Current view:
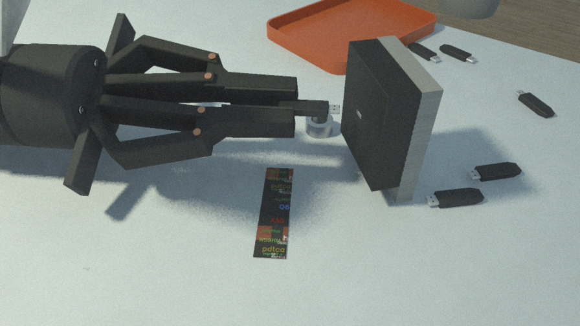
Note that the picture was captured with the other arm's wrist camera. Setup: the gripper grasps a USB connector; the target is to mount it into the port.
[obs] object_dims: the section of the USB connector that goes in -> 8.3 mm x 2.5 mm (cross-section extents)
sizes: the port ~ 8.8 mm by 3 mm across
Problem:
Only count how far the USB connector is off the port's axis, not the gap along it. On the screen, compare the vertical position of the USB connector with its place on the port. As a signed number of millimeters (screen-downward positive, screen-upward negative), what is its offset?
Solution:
-4 mm

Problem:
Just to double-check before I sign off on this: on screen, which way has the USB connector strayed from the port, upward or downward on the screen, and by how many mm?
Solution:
Upward, 4 mm

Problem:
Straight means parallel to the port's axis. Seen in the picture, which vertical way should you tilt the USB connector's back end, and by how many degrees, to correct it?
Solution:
Down, 10.7°

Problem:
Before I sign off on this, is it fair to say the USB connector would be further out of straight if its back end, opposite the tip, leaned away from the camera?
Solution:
Yes

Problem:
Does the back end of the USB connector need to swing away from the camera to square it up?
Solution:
No

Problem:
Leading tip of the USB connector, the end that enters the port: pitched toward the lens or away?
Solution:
Toward the lens
